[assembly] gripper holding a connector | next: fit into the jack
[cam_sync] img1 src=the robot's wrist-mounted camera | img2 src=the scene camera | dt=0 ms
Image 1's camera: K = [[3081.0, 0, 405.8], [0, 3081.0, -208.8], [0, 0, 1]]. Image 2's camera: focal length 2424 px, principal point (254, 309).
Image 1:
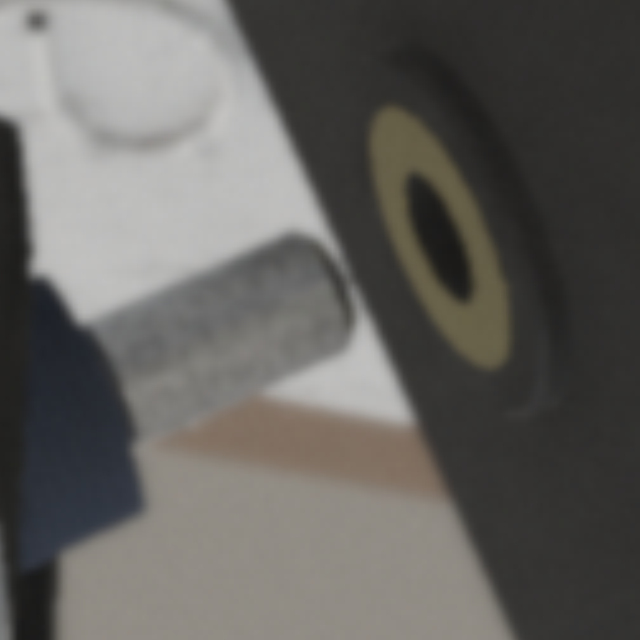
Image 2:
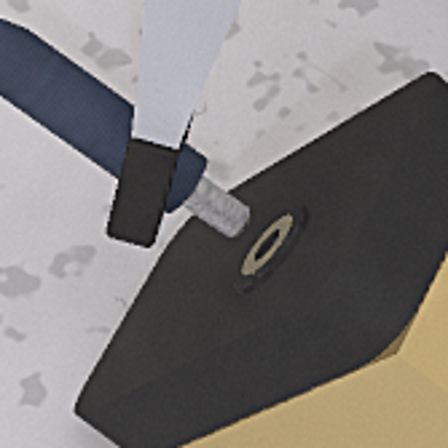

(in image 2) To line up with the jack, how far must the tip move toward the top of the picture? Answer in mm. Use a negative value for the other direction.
0
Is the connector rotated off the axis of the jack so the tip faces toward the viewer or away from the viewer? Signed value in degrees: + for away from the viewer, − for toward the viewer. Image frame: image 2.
2
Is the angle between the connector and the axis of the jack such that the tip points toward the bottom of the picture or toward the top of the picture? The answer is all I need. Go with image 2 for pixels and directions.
Up
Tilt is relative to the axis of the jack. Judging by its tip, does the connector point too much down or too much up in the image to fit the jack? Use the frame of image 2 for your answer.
up
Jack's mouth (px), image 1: (439, 237)
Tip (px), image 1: (336, 283)
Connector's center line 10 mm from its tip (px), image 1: (114, 383)
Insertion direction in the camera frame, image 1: [0.87, -0.33, 0.36]
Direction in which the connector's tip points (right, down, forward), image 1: [0.88, -0.35, 0.30]
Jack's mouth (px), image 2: (267, 245)
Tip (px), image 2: (242, 226)
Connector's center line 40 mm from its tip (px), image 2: (31, 74)
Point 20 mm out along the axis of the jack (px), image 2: (166, 165)
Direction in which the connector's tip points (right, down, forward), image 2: [0.78, 0.55, 0.31]
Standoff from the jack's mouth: 5 mm
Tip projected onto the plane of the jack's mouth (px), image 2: (267, 245)
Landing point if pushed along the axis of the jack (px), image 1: (439, 237)
